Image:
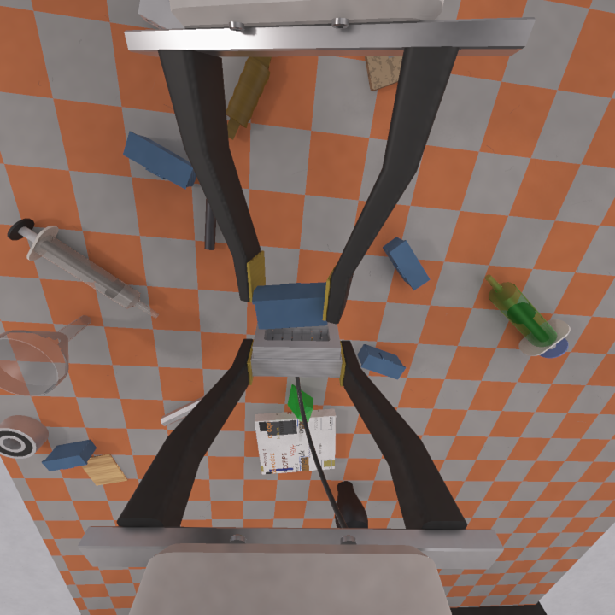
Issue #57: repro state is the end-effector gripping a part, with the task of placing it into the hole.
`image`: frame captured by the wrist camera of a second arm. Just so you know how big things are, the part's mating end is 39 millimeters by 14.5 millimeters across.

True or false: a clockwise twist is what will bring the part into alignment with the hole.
True
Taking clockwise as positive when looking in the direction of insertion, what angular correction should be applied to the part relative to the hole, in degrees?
3°
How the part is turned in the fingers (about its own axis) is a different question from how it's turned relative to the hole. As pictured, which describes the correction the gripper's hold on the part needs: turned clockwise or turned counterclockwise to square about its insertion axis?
It needs to be turned clockwise.
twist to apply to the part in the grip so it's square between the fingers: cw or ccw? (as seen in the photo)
cw
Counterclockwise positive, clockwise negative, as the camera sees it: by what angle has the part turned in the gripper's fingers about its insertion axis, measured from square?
23°
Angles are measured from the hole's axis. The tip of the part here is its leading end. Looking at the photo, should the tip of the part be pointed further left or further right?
It should be pointed further left.
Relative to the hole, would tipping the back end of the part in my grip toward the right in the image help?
Yes
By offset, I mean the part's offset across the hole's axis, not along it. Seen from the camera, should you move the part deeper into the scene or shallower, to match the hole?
Deeper
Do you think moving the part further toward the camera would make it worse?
Yes
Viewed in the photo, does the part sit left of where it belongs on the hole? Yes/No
Yes
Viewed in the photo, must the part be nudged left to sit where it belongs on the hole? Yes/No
No
